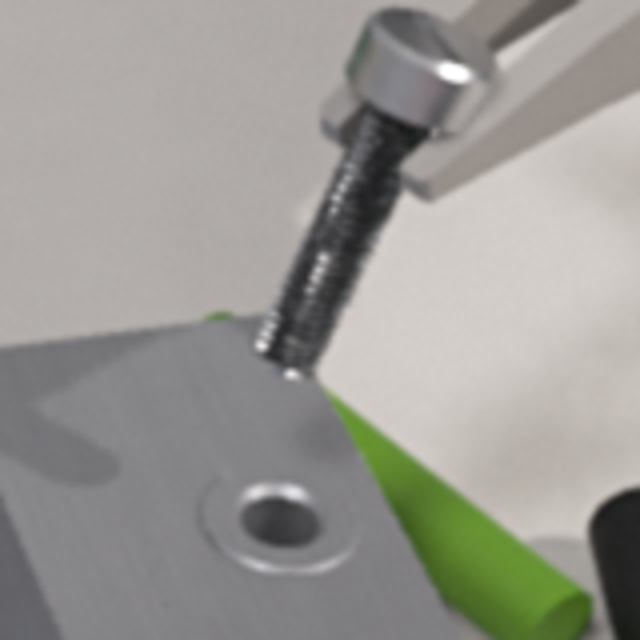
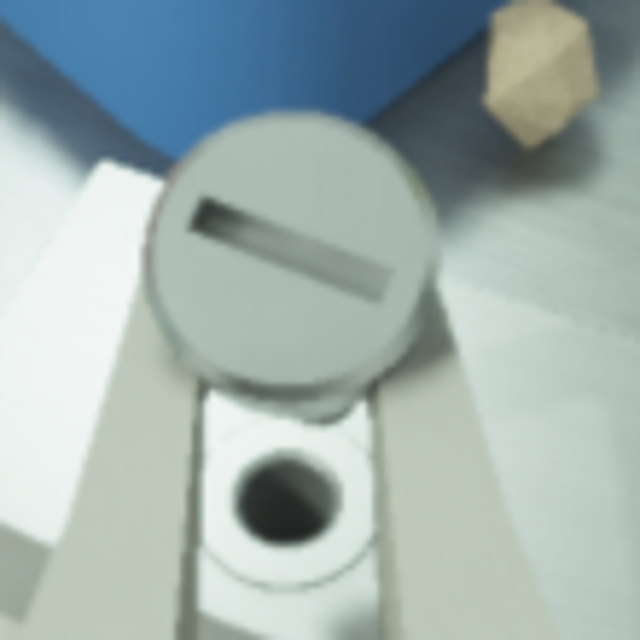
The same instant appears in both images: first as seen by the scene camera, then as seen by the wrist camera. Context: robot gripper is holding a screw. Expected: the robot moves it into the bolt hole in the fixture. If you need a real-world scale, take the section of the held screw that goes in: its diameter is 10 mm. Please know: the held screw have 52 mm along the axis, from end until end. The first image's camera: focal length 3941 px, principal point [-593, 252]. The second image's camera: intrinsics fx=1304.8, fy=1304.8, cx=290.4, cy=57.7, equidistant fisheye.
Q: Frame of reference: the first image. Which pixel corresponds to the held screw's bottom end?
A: [282, 361]

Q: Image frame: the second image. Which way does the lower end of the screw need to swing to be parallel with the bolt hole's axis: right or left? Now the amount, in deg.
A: left, 2.3°

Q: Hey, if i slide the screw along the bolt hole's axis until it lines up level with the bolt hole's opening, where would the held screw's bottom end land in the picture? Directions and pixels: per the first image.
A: [258, 503]

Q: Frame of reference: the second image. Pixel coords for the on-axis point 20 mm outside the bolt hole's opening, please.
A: [281, 421]

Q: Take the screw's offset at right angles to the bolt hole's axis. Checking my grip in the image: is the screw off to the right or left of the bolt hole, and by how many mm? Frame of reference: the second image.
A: Right, 3.9 mm

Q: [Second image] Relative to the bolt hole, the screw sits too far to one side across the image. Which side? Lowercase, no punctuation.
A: right

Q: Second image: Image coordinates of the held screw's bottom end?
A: [317, 382]

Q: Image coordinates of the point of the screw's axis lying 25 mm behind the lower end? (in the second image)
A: [307, 334]

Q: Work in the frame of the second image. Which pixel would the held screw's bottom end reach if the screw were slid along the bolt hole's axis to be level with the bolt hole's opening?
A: [319, 491]

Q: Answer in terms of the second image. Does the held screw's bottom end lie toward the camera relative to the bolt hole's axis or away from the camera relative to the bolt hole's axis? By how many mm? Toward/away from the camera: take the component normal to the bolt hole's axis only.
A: away, 0.6 mm

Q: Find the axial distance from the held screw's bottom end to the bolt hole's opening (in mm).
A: 27.0 mm

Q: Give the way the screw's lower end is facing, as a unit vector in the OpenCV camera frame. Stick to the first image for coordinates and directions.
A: [-0.29, 0.84, 0.46]

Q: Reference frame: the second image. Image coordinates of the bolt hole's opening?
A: [286, 498]

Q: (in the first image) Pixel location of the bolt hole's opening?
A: [281, 516]

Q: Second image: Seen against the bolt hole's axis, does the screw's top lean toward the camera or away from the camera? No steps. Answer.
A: toward

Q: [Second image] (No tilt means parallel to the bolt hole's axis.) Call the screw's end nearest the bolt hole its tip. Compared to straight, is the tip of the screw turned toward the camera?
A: No

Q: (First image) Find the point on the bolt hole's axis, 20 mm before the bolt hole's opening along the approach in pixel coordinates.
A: [299, 411]

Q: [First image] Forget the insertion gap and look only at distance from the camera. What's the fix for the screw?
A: Move it toward the camera.

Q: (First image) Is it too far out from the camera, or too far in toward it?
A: Too far out from the camera, 1.9 mm.
